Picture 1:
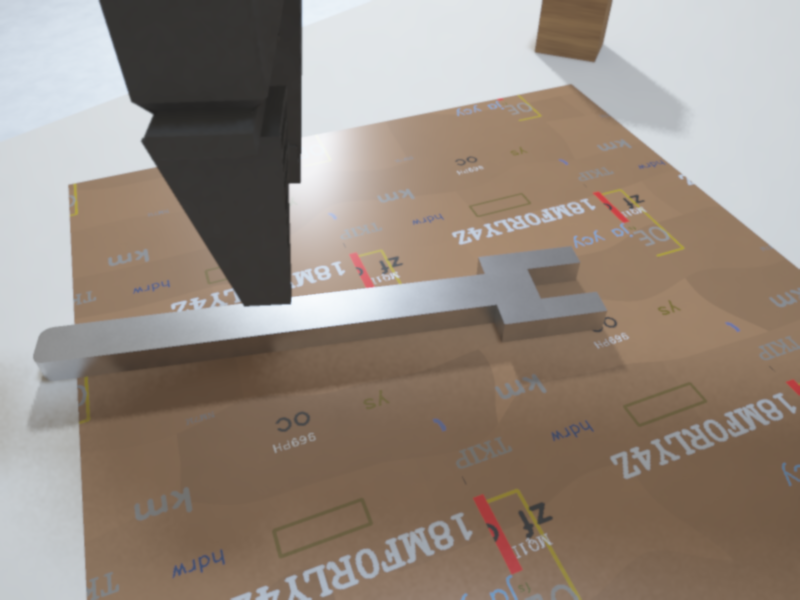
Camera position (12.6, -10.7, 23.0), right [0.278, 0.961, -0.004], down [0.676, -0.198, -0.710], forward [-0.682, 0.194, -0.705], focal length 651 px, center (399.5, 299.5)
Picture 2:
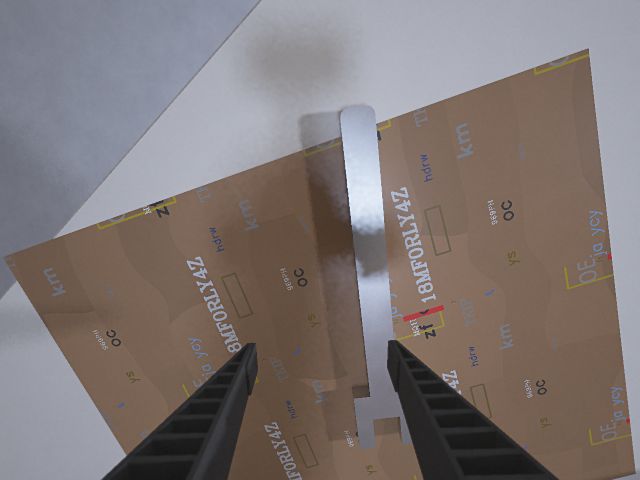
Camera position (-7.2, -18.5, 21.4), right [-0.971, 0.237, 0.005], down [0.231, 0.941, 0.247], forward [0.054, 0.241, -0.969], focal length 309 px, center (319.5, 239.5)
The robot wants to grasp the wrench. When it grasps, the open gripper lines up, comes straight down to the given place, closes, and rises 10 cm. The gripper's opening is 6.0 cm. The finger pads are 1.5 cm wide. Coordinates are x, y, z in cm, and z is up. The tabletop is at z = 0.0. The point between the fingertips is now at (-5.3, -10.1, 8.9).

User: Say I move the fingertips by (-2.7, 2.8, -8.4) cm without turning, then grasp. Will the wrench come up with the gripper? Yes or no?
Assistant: Yes
